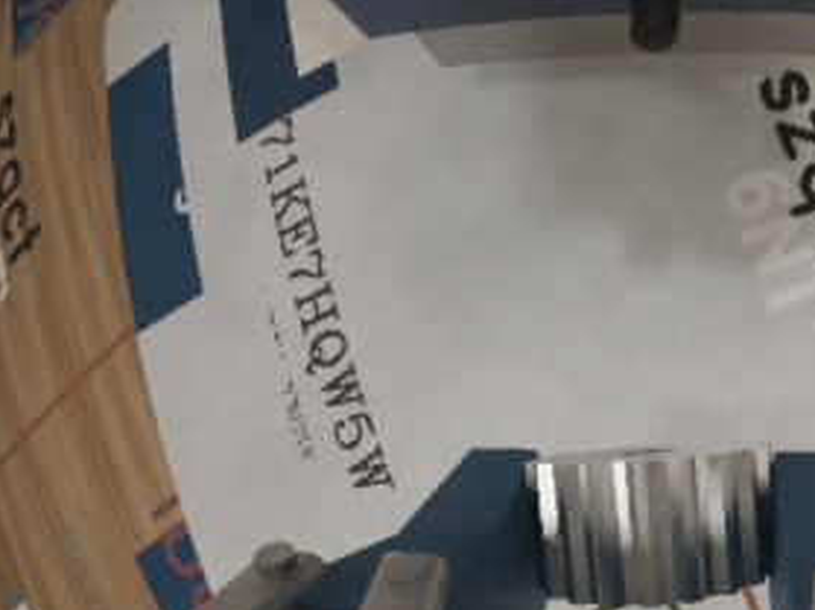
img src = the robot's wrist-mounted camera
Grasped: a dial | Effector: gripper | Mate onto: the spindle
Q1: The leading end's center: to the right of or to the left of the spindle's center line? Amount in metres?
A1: 0.0001 m right
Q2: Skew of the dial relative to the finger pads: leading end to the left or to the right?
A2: left
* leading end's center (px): (647, 451)
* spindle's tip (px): (654, 46)
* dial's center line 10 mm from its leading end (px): (654, 529)
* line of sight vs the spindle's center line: 63°
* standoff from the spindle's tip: 0.0539 m
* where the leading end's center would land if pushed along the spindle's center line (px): (655, 51)
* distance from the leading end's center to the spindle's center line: 0.0014 m
